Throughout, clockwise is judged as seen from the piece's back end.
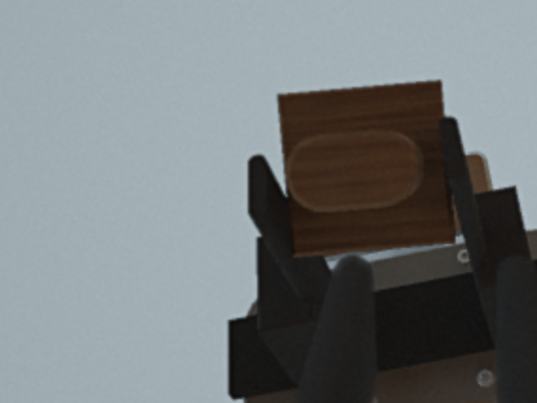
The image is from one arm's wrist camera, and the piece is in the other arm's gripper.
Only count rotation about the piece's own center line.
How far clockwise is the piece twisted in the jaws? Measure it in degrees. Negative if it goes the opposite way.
-6
